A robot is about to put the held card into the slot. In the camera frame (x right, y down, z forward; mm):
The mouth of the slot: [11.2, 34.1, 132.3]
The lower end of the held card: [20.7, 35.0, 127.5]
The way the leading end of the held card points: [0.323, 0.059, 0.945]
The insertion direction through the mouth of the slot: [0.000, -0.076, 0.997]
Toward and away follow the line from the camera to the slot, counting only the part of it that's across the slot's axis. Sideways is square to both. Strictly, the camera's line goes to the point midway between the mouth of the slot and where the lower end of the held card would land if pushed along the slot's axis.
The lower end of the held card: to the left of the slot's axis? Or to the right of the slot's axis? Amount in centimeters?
right, 0.9 cm
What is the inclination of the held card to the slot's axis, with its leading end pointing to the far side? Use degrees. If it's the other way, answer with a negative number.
14
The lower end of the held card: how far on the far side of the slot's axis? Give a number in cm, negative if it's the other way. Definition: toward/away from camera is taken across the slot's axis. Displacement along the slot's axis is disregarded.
0.4
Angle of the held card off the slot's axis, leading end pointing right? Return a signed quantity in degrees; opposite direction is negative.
15
